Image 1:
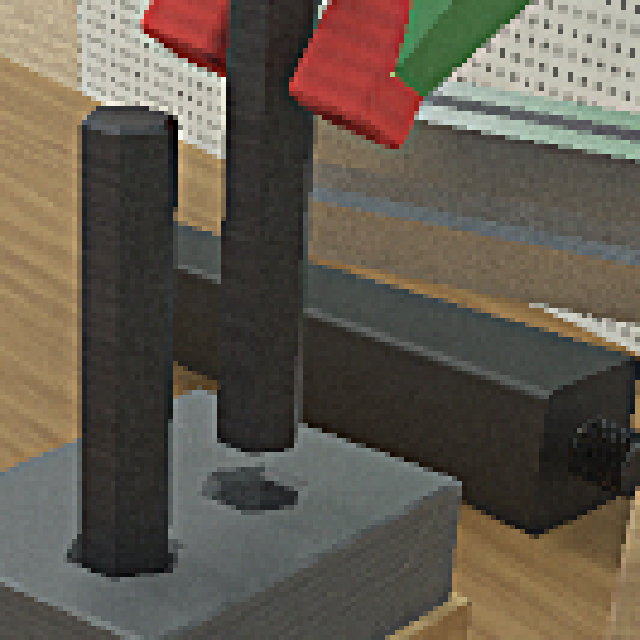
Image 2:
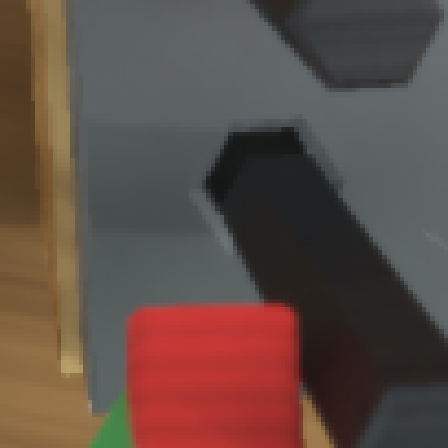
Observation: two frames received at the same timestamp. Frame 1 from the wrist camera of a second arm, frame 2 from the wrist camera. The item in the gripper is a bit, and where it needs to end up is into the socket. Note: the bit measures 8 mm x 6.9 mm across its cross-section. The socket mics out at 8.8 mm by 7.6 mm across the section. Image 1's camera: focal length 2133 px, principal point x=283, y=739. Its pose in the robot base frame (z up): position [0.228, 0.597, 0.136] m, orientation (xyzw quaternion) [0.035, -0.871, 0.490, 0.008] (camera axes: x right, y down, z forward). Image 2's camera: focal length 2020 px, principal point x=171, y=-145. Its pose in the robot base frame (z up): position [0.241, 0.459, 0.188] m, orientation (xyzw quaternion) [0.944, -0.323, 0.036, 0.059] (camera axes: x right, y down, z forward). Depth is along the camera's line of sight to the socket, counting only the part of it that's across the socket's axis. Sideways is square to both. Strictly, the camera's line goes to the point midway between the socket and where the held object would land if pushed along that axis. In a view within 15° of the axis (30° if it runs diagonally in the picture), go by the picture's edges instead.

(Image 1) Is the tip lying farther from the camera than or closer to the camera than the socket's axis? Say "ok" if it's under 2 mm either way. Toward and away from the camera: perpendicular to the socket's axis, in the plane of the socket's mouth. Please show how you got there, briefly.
Image 1: tip at x=258, y=439, socket at x=255, y=488
Image 2: tip at x=277, y=205, socket at x=266, y=187
Let g be the gap along the axis, d the offset away from image 1's camera, and s the offset to the right in image 1
s ≈ 0.0 mm
In image 1 it looks 4.4 mm out along the axis: 0.91 g + 0.42 d = 4.4
In image 2 it looks 1.4 mm out along the axis: 0.29 g + 0.94 d + 0.16 s = 1.4
Solving: g = 4.8 mm, d = 0.0 mm
=> ok
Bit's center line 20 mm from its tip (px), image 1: x=266, y=224
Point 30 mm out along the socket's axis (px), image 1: x=270, y=163
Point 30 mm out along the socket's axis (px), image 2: x=351, y=327
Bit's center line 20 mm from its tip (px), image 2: x=330, y=291
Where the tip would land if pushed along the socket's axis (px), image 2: x=266, y=187
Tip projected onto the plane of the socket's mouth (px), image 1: x=255, y=488

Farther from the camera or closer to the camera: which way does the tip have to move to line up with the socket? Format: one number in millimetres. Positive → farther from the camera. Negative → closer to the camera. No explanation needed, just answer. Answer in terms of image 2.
0.0
